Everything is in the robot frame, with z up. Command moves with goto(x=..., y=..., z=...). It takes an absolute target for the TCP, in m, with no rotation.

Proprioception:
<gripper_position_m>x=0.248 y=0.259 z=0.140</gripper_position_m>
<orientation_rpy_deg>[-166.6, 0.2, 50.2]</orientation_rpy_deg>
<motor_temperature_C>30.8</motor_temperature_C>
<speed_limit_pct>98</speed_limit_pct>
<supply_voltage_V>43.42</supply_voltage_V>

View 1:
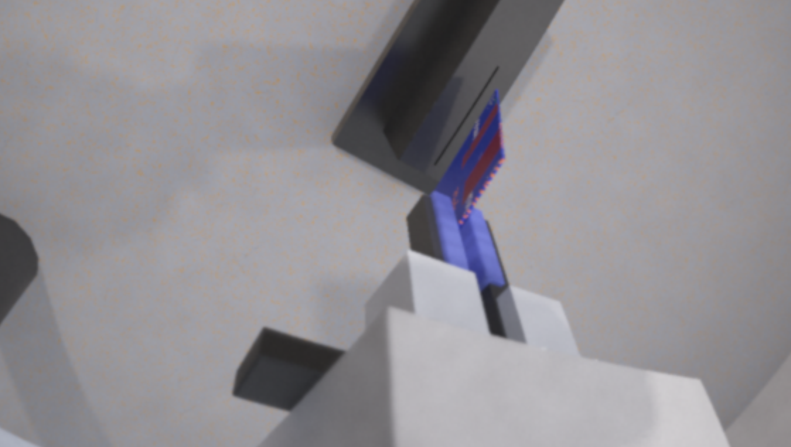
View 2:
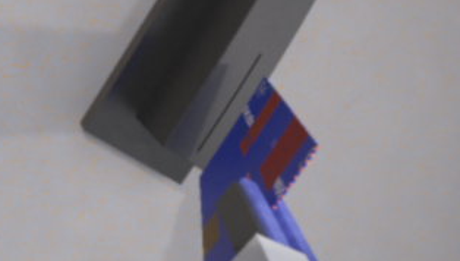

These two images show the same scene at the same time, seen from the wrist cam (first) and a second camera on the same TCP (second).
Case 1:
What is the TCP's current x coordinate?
0.248
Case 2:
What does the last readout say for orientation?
[-166.6, 0.2, 50.2]
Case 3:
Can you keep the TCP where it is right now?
goto(x=0.248, y=0.259, z=0.140)
